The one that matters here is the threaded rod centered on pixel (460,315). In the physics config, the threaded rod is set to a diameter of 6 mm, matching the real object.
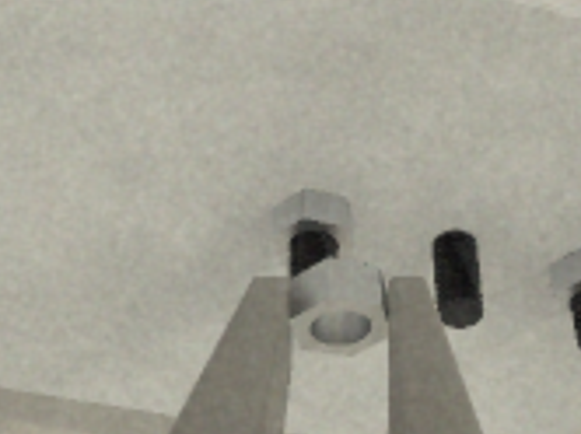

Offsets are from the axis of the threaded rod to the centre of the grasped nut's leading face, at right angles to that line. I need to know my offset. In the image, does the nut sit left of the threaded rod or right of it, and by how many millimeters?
Left of it, 14 mm
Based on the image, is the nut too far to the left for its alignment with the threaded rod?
Yes
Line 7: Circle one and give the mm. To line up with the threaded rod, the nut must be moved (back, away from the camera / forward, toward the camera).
Back, away from the camera, 21 mm
